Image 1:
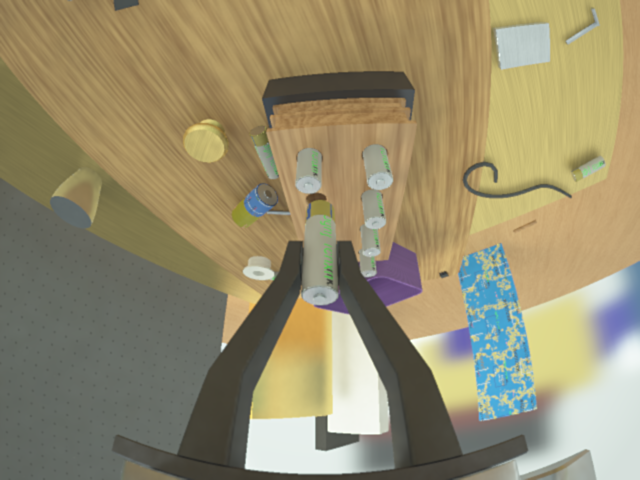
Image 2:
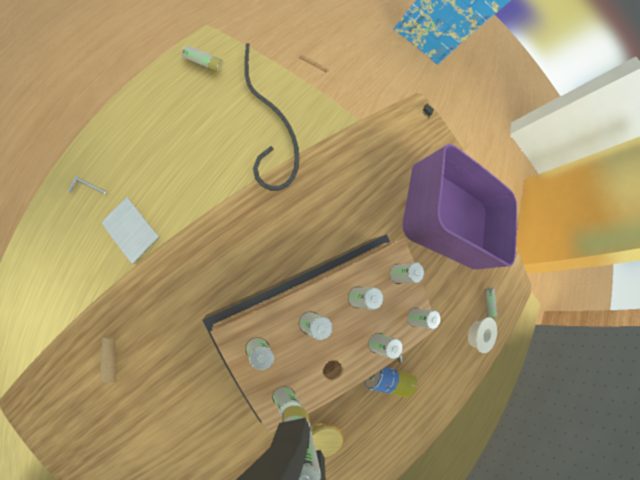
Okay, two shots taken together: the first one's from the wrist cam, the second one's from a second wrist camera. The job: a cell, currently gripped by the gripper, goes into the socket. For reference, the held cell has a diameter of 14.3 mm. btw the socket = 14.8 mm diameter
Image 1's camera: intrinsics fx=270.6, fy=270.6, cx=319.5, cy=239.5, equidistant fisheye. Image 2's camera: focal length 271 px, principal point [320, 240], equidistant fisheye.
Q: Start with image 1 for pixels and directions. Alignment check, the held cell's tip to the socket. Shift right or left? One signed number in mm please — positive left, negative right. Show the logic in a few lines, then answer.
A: Tip at [320, 210], socket at [316, 200]
Gap along the axis ≈ 40.6 mm
Pushed straight in, it lands at [320, 158]
Its miss has a component of 3.6 px right
Scale that way ≈ 1.53 px/mm
Offset = 3.6 / 1.53 = 2.4 mm
So: 2.4

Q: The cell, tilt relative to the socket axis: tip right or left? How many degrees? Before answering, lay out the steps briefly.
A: Tip at [320, 210]
50 mm back along its center line: [319, 296]
If it were straight, that would be at [320, 307]
The difference has a component of 0.7 px left
At about 2.53 px/mm, that's 0.7 / 2.53 = 0.3 mm
Its tail end leans asin(0.3 / 50) = 0° that way
So: 0 deg

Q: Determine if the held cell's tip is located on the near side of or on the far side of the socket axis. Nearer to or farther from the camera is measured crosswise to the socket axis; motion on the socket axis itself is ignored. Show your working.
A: Image 1: tip at [320, 210], socket at [316, 200]
Image 2: tip at [294, 415], socket at [333, 370]
Let g be the gap along the axis, d the offset away from image 1's camera, and s the offset to the right in image 1
s ≈ 2.3 mm
In image 1 it looks 5.3 mm out along the axis: 0.76 g + 0.65 d - 0.01 s = 5.3
In image 2 it looks 33.4 mm across the axis (down is positive): -0.88 d - 0.48 s = 33.4
Solving: g = 40.5 mm, d = -39.2 mm
So: Near side

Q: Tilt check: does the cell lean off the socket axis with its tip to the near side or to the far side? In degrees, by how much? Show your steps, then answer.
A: If it were straight, the cell would be seen about 52° from end-on
It's seen about 40° from end-on
Its tail end leans 52 - 40 = 12° to the near side, so its tip points to the far side
So: 12 deg to the far side

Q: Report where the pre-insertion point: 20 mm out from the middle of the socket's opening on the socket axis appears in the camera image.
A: [316, 223]

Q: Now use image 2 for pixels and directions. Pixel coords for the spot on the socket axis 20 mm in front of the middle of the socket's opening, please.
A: [344, 379]

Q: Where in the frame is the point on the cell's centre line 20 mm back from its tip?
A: [297, 436]

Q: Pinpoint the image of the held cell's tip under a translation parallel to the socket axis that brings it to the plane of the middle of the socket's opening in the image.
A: [280, 389]

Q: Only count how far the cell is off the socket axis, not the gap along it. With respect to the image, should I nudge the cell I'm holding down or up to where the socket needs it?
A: up

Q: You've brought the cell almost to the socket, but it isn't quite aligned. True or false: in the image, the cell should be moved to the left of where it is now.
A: False
